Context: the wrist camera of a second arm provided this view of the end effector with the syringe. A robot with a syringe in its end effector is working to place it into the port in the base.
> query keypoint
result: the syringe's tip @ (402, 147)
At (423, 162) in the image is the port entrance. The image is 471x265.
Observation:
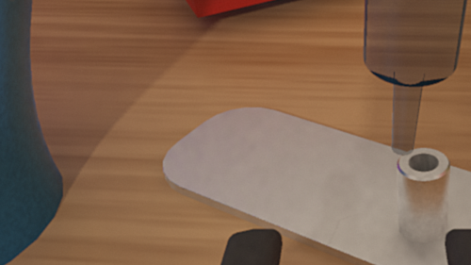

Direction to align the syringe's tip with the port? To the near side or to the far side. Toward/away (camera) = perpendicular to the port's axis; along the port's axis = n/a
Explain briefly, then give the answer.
Tip at (402, 147), port at (423, 162)
Gap along the axis ≈ 10.5 mm
Pushed straight in, it lands at (403, 198)
Its miss has a component of 35.9 px to the near side
Scale that way ≈ 3.56 px/mm
Offset = 35.9 / 3.56 = 10.1 mm
Final answer: Far side
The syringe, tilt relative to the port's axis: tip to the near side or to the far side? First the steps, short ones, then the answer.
If it were straight, the syringe would be seen about 54° from end-on
It's seen about 47° from end-on
Its back end leans 54 - 47 = 7° to the near side, so its tip points to the far side
Final answer: Far side
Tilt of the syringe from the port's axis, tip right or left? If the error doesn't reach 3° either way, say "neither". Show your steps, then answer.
Tip at (402, 147)
20 mm back along its center line: (412, 40)
If it were straight, that would be at (401, 30)
The difference has a component of 11.1 px right
At about 7.22 px/mm, that's 11.1 / 7.22 = 1.5 mm
Its back end leans asin(1.5 / 20) = 4° that way, so its tip points left
Final answer: Left
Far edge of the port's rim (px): (423, 153)
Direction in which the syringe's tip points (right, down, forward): [-0.02, 0.64, 0.77]
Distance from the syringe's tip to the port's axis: 10.7 mm
